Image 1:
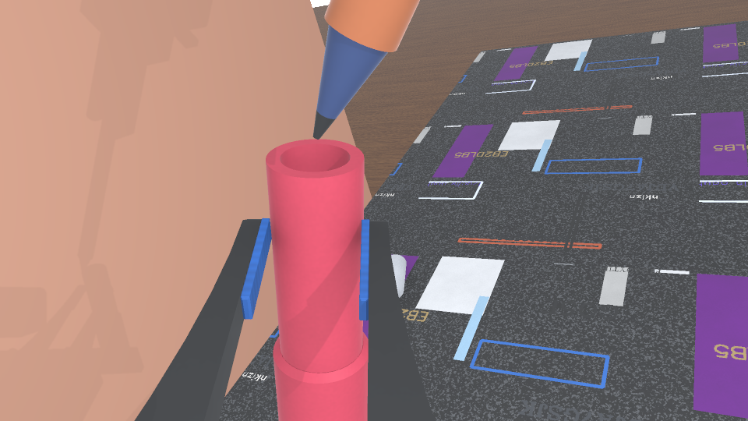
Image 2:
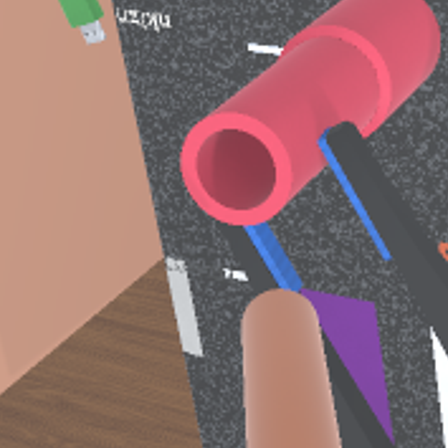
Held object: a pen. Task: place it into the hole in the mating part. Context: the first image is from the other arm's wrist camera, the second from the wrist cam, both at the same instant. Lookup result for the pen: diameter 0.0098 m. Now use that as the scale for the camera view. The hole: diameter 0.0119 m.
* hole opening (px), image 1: (315, 157)
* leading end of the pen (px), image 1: (316, 137)
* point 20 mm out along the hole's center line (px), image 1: (310, 36)
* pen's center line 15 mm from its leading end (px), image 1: (359, 37)
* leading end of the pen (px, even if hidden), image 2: (276, 293)
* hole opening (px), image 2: (235, 169)
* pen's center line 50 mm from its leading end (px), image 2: (290, 415)
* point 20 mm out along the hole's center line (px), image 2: (179, 219)
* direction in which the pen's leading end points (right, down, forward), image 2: [-0.07, -0.28, 0.96]
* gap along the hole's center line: 10 mm
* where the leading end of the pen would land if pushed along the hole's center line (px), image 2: (301, 266)
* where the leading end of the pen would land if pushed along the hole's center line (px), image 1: (318, 201)

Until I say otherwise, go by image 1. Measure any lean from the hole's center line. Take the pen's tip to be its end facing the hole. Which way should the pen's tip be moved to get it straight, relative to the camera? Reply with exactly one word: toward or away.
toward

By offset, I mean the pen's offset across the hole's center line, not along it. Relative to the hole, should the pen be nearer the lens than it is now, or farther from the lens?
Farther

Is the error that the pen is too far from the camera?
No

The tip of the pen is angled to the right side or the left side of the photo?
It is angled to the left side.

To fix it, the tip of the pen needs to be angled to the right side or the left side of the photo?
It needs to be angled to the right side.

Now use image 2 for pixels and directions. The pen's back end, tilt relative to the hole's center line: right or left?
right

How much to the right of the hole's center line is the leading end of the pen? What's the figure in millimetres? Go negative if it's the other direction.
9

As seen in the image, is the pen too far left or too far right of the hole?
Too far right
